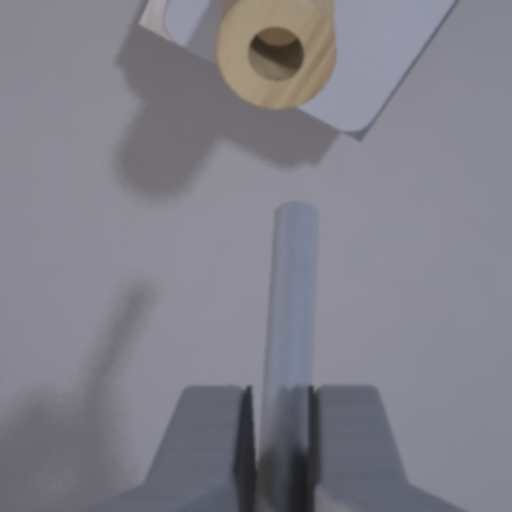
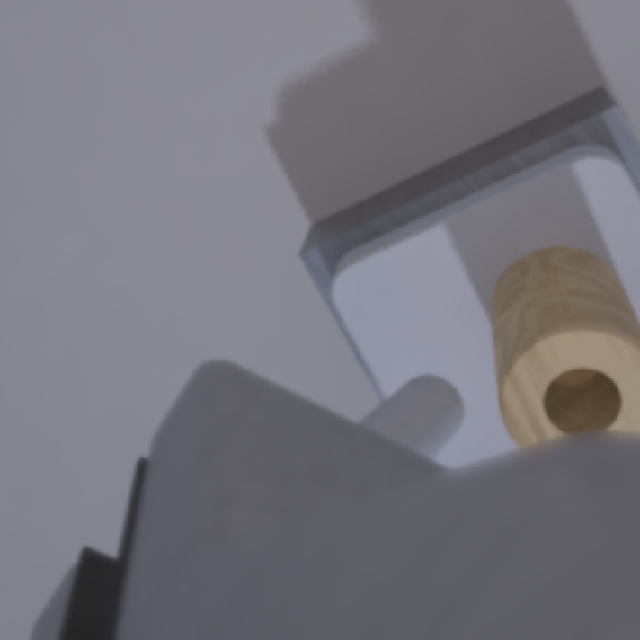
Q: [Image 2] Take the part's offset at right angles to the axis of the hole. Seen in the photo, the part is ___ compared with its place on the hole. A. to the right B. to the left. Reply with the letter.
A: B
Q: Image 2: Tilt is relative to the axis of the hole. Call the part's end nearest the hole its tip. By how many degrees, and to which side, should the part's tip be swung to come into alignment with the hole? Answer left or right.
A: 13 degrees, left
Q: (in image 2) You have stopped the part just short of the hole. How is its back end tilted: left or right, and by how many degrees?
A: Left, 13°
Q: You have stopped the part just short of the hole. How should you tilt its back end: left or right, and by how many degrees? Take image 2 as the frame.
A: Right, 13°
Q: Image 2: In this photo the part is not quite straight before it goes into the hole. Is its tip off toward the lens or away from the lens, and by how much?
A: Away from the lens, 14°
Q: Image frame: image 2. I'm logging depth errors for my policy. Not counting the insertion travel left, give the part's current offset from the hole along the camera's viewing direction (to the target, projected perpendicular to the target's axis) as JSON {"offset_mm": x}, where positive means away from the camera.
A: {"offset_mm": -8.4}
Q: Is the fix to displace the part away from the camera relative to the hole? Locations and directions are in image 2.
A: Yes
